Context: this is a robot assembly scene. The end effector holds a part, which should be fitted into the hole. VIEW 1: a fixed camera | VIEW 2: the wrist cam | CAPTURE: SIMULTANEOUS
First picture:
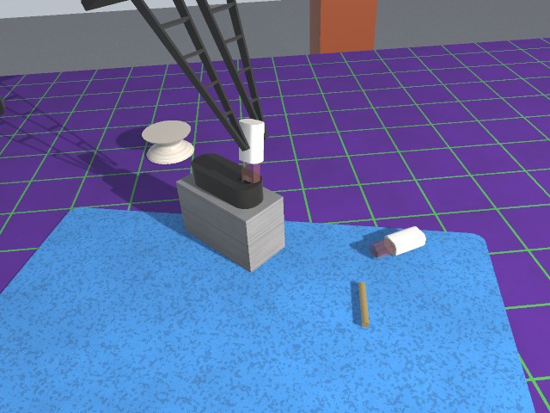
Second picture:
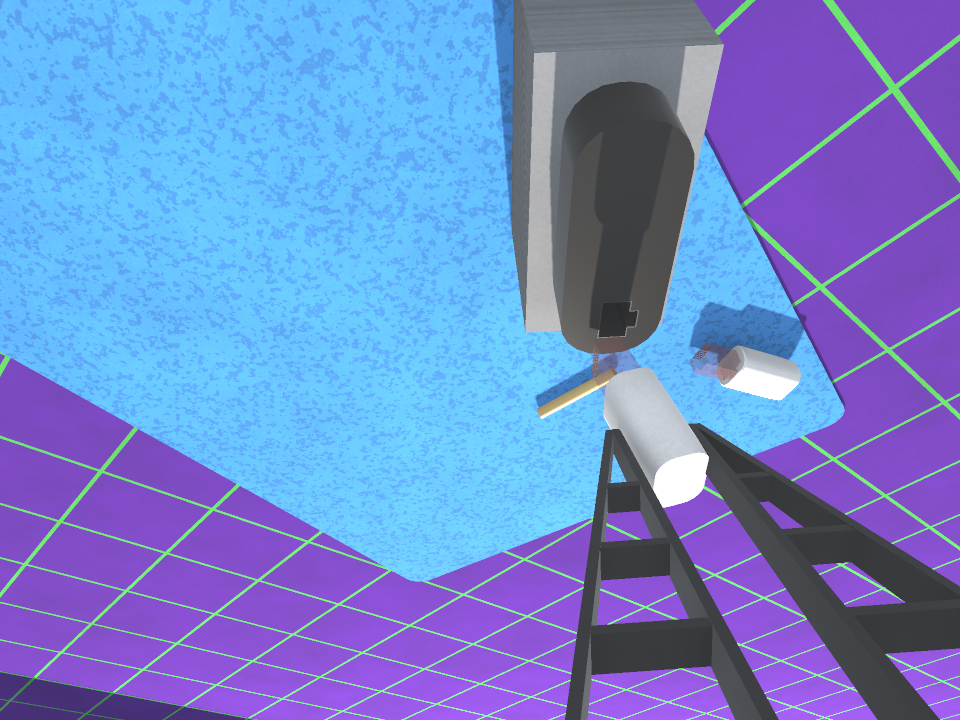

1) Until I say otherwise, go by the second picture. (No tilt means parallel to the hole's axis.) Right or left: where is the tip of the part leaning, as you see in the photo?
left
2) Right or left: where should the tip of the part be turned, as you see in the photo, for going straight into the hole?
right
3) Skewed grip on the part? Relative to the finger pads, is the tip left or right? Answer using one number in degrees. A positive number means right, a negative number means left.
-12
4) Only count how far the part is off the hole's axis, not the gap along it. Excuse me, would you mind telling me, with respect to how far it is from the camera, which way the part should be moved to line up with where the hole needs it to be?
Nearer the camera
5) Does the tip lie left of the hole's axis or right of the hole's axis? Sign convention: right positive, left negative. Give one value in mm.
-4.6
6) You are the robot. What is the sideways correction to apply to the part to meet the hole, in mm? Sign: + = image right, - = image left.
+4.6 mm
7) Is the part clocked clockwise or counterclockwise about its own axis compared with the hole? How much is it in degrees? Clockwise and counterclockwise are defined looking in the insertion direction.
Counterclockwise, 2°
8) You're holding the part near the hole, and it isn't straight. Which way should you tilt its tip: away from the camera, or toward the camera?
toward
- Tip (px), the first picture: (250, 180)
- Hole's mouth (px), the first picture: (245, 179)
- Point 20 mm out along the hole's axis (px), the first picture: (243, 156)
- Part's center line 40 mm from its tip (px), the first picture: (251, 125)
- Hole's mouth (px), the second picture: (614, 319)
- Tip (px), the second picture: (604, 354)
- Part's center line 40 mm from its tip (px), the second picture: (674, 471)
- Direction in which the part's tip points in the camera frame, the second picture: [-0.25, -0.63, 0.73]
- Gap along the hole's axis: 4.4 mm
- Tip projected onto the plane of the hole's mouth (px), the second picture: (601, 343)
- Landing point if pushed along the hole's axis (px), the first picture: (251, 185)
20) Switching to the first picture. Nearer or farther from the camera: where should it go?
farther
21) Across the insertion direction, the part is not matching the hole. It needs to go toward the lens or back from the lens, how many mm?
Back from the lens, 7.7 mm.
